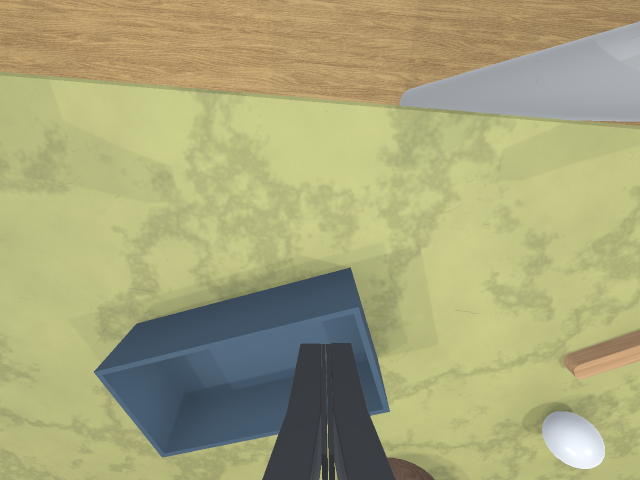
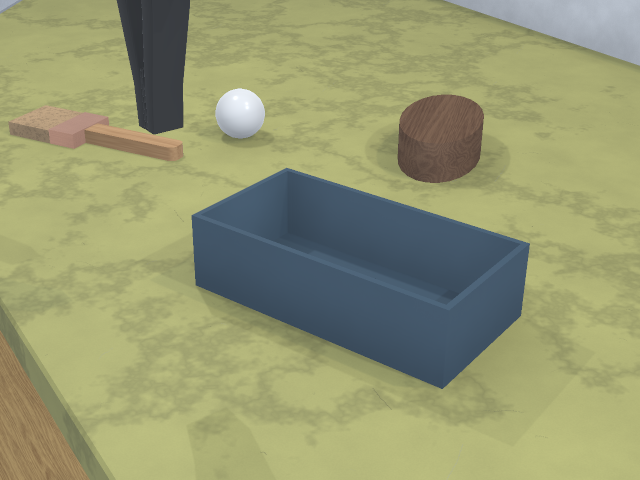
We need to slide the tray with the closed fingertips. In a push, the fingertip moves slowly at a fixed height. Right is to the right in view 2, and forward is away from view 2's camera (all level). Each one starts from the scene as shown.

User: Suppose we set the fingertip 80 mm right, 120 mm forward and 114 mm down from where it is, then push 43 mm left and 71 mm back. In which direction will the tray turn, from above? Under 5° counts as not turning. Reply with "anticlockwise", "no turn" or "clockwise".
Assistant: anticlockwise

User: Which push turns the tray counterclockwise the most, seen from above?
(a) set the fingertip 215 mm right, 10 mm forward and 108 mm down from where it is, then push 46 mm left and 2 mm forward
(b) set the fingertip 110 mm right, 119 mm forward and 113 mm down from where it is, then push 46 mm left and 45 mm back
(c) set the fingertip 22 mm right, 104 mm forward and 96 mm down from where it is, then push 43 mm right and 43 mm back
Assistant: (b)

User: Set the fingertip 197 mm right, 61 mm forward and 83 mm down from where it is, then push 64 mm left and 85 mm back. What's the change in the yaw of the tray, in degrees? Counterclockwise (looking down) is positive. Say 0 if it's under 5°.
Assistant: -35

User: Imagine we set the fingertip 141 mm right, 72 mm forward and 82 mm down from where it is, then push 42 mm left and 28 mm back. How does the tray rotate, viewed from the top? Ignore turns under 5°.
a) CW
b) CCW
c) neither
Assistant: b

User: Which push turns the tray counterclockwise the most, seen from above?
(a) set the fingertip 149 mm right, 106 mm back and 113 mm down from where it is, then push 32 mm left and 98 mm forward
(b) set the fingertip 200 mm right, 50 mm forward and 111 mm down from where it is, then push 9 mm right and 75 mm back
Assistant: (a)

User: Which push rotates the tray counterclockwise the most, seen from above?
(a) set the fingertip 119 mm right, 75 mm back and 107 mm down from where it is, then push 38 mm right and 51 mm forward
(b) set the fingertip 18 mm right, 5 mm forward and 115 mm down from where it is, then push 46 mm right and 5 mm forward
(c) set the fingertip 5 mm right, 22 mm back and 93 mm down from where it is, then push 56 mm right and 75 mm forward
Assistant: (a)

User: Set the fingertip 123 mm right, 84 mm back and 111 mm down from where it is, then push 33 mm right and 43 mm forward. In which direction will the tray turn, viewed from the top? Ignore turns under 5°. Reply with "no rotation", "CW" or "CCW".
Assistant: CCW
